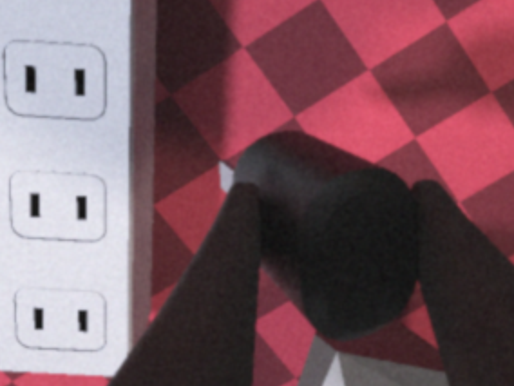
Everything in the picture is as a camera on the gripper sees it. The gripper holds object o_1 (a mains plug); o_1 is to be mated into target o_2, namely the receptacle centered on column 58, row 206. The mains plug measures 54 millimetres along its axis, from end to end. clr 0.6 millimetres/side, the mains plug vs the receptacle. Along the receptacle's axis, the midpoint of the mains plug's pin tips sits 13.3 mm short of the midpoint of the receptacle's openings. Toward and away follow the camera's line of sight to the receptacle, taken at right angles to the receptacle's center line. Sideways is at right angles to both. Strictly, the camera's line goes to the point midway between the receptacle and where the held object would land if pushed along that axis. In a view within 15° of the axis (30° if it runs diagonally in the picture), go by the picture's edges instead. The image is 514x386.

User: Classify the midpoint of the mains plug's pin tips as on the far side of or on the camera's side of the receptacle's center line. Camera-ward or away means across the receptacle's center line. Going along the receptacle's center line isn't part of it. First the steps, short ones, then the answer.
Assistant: Tip at (247, 167), receptacle at (58, 206)
Gap along the axis ≈ 13.3 mm
Pushed straight in, it lands at (251, 140)
Its miss has a component of 130.9 px towards the camera
Scale that way ≈ 3.33 px/mm
Offset = 130.9 / 3.33 = 39.3 mm
Answer: Camera's side
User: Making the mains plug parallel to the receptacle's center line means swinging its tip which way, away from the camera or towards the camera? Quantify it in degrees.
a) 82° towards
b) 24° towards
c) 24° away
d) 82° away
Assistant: b
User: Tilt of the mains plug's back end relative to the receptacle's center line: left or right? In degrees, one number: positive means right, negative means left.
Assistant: 17
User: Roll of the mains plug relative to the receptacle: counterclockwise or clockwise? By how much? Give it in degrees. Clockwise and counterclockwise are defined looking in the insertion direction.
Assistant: 5° counterclockwise
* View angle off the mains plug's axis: 26°
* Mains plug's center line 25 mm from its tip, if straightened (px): (239, 236)
